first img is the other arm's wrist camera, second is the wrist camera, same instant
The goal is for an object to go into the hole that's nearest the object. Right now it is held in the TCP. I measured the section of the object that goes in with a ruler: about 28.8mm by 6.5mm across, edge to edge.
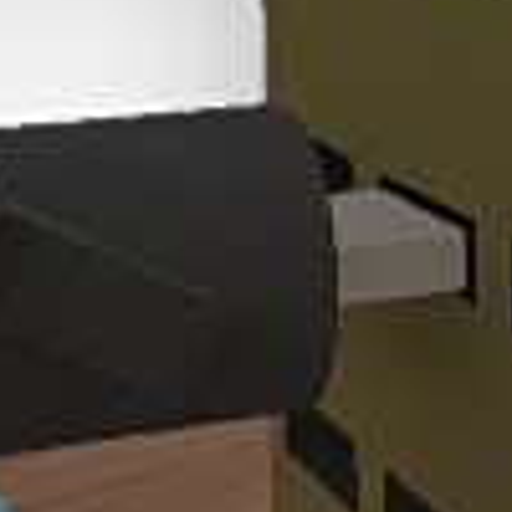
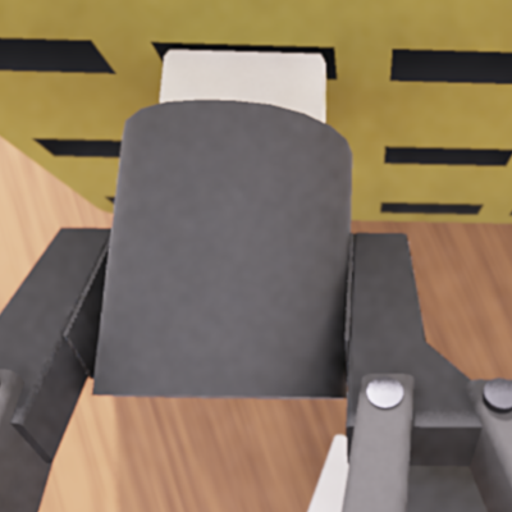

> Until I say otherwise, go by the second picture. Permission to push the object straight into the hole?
Yes. It's lined up and straight, so slide it straight in.
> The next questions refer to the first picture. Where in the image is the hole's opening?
[424, 236]
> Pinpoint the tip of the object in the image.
[423, 236]
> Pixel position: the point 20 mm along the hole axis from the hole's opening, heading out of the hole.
[271, 254]
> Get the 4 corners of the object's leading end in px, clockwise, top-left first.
[384, 191], [465, 233], [466, 285], [385, 238]
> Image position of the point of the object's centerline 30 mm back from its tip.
[189, 263]
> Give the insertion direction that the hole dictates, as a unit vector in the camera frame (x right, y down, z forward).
[0.91, -0.02, 0.42]
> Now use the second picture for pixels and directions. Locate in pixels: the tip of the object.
[248, 62]
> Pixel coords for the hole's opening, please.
[248, 61]
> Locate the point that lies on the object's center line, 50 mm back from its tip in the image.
[230, 326]
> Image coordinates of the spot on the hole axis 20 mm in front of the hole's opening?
[241, 160]
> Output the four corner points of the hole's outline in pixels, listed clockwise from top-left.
[150, 41], [334, 46], [337, 79], [170, 75]
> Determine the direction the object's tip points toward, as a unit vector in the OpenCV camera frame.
[0.01, -0.98, 0.22]
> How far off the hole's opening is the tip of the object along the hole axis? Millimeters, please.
0.1 mm
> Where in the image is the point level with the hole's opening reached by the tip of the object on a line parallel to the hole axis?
[248, 61]
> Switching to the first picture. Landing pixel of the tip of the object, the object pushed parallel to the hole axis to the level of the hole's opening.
[424, 236]
